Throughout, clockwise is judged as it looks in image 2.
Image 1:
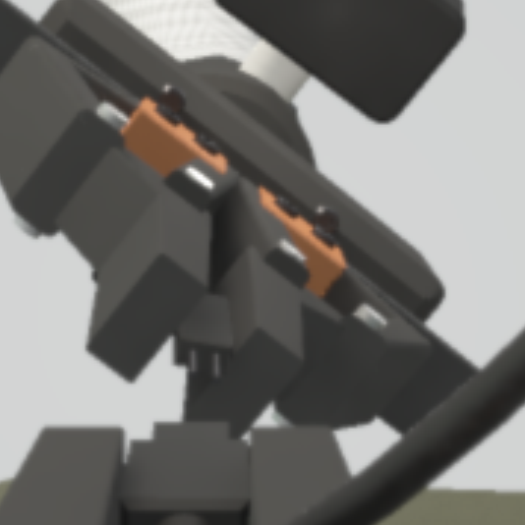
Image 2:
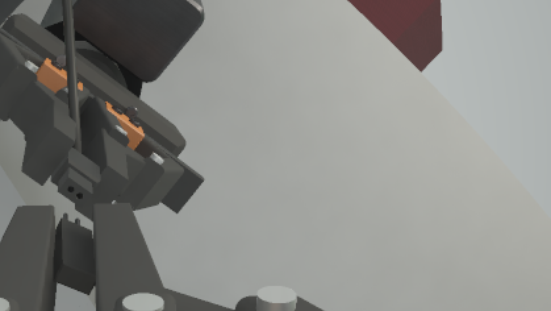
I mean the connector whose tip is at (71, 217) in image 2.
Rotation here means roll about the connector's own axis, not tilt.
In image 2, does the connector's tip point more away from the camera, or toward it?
Away

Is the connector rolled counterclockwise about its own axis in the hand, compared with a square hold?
No
